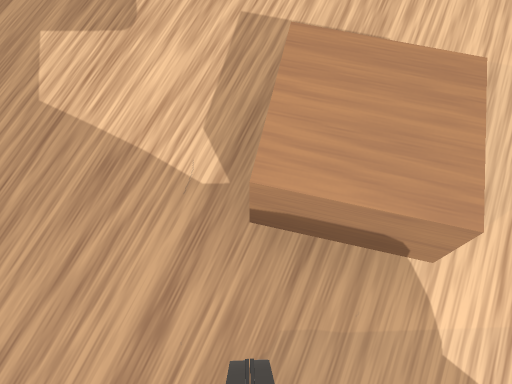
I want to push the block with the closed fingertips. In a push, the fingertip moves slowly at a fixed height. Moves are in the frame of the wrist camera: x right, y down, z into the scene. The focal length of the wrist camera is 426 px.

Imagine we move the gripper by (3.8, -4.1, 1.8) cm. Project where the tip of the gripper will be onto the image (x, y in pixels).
(387, 192)

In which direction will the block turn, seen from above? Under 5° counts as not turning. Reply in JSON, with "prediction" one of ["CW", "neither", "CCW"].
{"prediction": "CCW"}

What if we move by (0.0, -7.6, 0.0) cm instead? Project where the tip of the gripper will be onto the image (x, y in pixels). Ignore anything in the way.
(249, 45)
